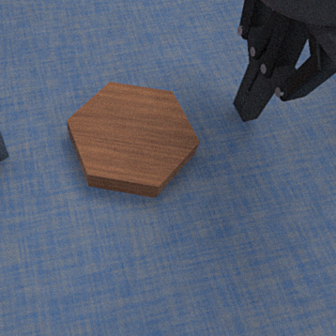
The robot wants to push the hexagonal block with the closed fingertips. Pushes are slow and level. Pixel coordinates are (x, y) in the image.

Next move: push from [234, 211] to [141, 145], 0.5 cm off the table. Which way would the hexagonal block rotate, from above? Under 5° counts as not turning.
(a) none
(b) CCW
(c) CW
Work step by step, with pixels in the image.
In the image, it goes mostly left.
The center of mass is at [131, 137].
The push's line passes through the center of mass.
Pushing left, through the center of mass, slides it with almost no turn.
Answer: a
